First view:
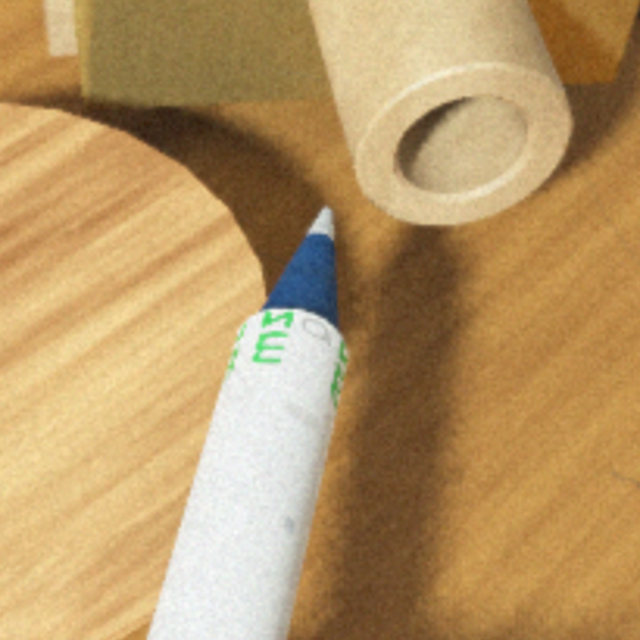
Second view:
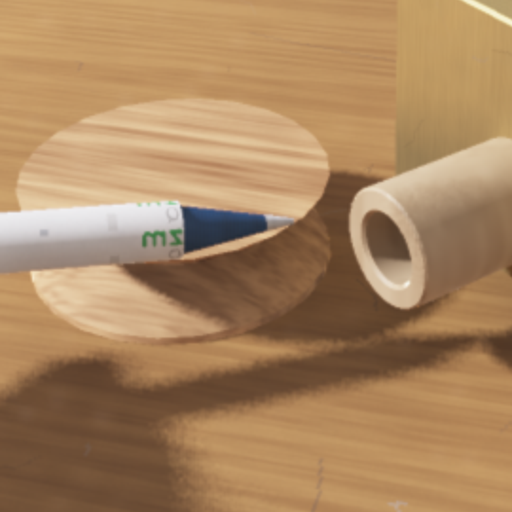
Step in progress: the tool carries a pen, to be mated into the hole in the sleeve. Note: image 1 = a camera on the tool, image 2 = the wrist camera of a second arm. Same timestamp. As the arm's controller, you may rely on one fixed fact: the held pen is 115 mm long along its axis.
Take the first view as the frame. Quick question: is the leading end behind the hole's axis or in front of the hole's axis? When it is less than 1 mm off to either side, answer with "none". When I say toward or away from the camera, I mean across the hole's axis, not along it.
In front
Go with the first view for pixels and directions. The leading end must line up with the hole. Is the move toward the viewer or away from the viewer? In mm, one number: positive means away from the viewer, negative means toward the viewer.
6.0
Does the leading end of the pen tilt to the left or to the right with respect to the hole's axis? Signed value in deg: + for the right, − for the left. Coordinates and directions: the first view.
17
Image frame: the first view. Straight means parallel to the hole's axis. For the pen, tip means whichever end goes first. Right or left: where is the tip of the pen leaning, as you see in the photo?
right
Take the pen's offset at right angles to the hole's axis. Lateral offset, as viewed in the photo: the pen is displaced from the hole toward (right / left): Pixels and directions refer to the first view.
Left
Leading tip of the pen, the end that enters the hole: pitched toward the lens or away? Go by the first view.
Away
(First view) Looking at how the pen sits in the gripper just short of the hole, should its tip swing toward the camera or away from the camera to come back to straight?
Its tip should swing 12° toward the camera.
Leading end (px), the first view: (327, 212)
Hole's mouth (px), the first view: (464, 150)
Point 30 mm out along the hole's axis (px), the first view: (546, 390)
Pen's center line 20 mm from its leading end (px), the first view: (289, 357)
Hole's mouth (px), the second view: (386, 249)
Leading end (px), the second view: (293, 221)
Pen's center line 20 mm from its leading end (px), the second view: (174, 230)
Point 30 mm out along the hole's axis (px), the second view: (228, 315)
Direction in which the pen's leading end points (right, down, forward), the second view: [0.97, -0.09, 0.24]
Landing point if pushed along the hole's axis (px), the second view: (332, 205)
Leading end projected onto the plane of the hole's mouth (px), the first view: (312, 152)
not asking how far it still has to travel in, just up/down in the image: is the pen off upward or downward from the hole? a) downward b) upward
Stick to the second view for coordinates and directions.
b
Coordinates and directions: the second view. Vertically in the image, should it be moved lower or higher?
Lower
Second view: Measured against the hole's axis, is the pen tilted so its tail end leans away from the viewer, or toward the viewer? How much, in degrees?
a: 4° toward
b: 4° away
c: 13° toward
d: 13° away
d
